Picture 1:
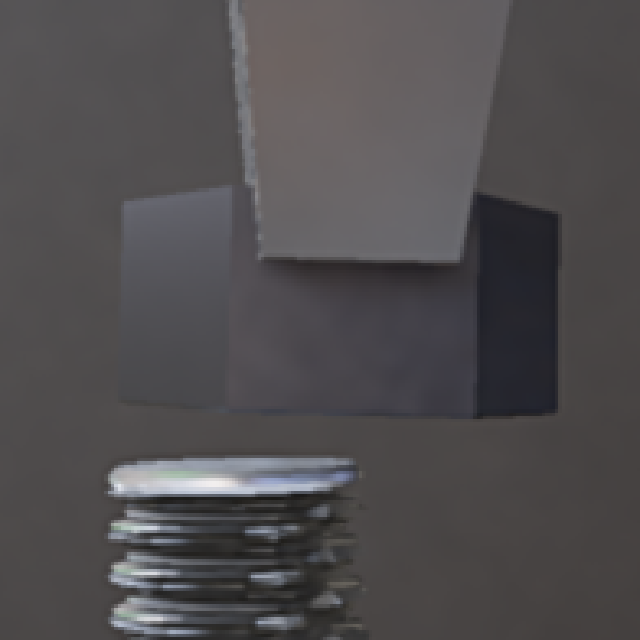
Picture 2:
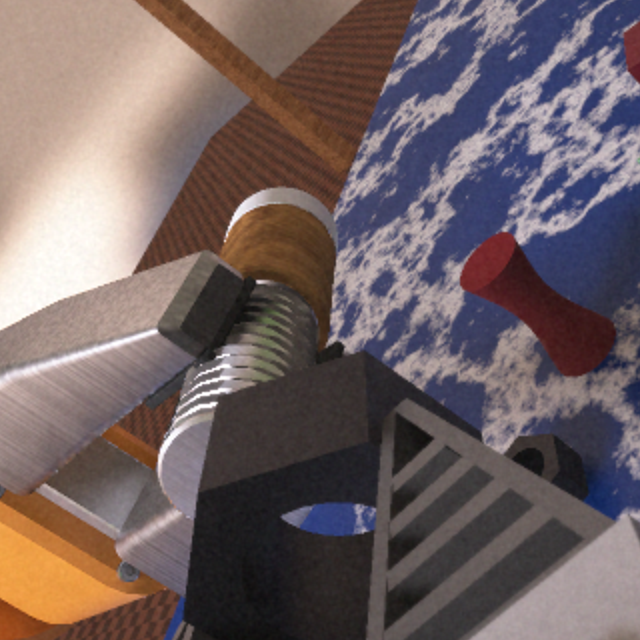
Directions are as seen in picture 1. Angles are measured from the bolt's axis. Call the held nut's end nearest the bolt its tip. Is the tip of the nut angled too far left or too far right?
Too far left
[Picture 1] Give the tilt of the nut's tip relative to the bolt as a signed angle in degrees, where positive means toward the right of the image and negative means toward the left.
-3°
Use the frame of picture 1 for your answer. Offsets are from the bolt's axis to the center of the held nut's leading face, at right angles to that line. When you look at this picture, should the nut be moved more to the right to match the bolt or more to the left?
left
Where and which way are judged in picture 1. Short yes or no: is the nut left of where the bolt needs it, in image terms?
No
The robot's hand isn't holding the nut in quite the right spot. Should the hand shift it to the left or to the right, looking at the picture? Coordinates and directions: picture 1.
It should shift it to the left.
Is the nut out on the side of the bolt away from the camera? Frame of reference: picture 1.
Yes
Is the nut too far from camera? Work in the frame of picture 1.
Yes
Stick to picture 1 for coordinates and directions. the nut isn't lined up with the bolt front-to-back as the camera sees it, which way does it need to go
forward, toward the camera
